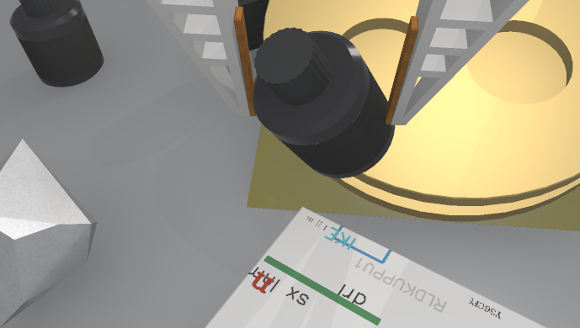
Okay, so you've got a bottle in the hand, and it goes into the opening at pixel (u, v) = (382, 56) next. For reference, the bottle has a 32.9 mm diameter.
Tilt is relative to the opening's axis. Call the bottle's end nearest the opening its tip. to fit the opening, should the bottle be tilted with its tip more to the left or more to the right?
left
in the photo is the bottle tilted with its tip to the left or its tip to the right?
right
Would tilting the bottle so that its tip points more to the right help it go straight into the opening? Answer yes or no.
no
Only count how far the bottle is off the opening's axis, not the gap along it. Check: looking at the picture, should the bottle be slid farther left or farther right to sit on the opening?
Farther right
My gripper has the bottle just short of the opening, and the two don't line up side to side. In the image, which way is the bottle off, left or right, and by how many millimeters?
Left, 12.9 mm
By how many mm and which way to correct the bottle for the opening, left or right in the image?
12.9 mm right
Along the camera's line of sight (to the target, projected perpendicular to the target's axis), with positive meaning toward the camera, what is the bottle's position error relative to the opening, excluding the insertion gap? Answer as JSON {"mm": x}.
{"mm": 39.6}
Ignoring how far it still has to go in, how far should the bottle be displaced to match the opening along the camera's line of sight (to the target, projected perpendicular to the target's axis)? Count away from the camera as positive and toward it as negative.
+39.6 mm
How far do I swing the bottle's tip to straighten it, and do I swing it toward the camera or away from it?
2°, toward the camera
